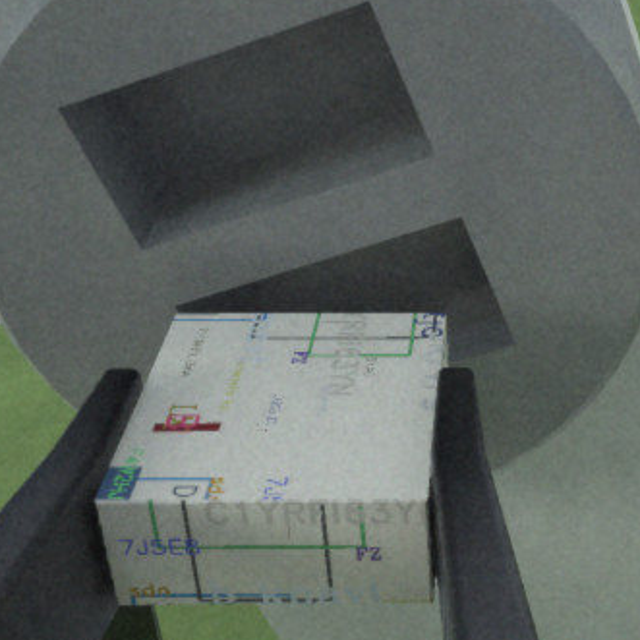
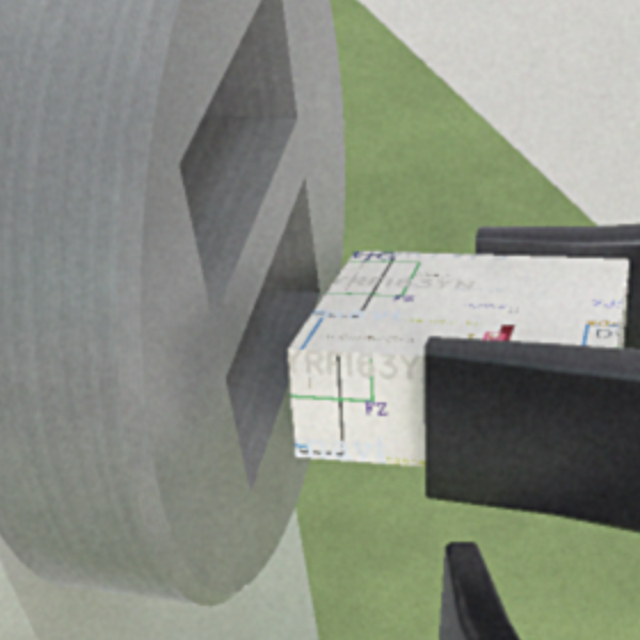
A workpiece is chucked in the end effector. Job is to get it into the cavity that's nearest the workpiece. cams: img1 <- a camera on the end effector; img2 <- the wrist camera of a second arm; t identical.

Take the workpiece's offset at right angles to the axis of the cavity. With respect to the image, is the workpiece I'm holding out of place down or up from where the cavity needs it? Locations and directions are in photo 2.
down
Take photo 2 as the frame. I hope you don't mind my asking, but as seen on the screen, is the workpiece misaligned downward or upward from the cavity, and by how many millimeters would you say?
Downward, 1.9 mm
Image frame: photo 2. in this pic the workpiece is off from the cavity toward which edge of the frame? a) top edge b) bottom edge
b
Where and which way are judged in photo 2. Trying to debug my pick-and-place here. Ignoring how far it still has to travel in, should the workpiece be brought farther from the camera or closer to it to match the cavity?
Farther
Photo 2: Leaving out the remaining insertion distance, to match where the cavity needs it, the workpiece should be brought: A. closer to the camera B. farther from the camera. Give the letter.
B
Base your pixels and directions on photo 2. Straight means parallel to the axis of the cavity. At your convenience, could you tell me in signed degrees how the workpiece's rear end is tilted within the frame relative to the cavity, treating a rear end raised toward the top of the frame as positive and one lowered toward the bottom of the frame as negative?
+2°
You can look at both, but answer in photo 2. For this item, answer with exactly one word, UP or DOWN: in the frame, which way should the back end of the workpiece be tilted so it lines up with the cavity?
DOWN
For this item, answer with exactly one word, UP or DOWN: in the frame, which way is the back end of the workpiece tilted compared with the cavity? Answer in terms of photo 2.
UP
